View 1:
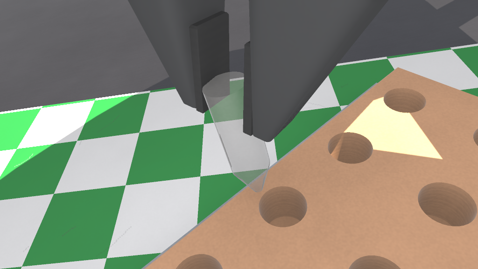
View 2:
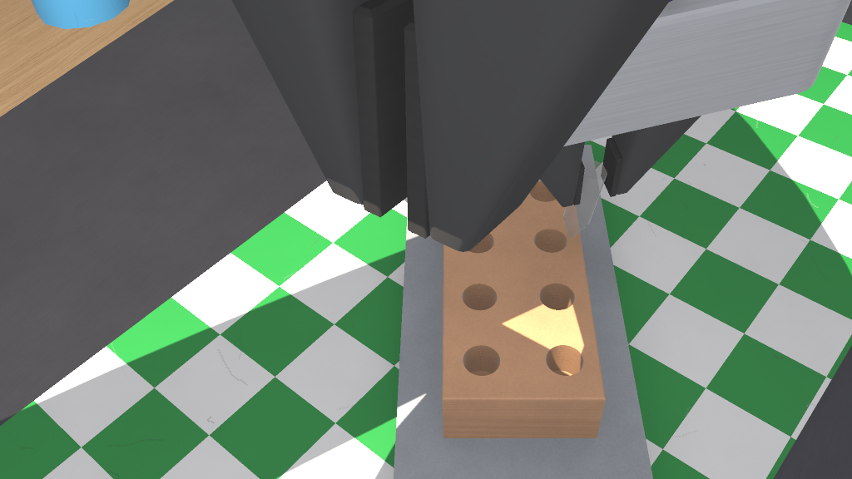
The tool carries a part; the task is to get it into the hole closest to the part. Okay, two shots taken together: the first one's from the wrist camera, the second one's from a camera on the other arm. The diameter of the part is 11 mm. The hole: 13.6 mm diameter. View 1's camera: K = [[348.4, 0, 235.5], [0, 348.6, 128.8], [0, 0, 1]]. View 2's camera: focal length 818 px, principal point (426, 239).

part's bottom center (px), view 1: (258, 188)
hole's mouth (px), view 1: (282, 205)
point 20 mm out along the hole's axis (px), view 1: (277, 159)
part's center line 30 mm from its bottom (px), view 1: (231, 105)
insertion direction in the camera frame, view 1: [0.16, 0.72, 0.68]
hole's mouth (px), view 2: (550, 240)
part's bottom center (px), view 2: (570, 235)
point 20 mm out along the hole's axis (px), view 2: (554, 205)
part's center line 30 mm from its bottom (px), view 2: (589, 181)
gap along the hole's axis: 1.7 mm
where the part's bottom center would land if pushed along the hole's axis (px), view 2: (570, 237)
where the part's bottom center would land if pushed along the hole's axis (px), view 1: (258, 192)
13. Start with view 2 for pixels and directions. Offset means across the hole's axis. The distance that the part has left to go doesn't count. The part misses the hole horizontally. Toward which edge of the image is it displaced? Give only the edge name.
right
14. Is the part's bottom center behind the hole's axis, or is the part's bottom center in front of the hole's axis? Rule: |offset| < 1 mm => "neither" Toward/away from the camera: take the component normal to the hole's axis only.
behind
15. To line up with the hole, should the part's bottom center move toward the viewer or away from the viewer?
toward
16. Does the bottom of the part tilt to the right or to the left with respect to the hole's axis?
left
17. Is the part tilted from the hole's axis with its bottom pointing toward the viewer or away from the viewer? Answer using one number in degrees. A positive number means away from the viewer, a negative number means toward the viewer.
-2
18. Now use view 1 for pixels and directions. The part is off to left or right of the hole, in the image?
Left
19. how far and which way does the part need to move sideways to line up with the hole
6.2 mm right
